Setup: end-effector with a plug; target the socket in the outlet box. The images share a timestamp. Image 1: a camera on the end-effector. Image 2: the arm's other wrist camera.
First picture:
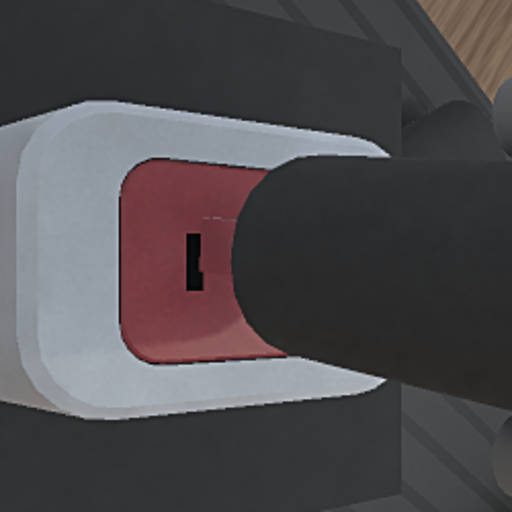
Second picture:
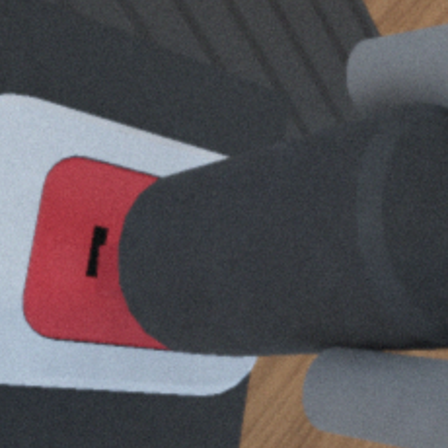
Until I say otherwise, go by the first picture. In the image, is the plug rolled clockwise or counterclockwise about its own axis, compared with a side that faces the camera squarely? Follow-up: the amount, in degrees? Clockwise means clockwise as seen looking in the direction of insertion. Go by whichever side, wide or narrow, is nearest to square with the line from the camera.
7° counterclockwise

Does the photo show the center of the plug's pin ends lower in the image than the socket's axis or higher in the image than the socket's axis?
higher

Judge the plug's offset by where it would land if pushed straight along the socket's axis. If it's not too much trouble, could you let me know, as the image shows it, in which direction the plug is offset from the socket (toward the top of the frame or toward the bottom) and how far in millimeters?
Toward the top of the frame, 2.3 mm

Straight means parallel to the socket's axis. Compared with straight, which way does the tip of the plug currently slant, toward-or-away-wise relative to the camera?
Toward the camera

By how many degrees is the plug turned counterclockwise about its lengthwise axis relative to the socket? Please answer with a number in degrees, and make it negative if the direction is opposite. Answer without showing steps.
2
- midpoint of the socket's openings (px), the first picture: (244, 263)
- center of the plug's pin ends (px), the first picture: (253, 244)
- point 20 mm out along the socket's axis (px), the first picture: (339, 260)
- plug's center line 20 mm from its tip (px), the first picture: (355, 258)
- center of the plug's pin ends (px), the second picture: (145, 276)
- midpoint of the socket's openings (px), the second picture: (139, 259)
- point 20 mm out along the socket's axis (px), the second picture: (226, 262)
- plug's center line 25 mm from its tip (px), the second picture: (256, 259)
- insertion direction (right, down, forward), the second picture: [-0.76, 0.00, 0.65]
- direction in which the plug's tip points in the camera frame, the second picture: [-0.74, 0.11, 0.66]
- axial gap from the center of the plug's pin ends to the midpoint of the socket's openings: 2.2 mm
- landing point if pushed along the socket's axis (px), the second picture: (136, 276)
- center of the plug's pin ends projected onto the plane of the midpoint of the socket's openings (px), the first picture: (243, 244)
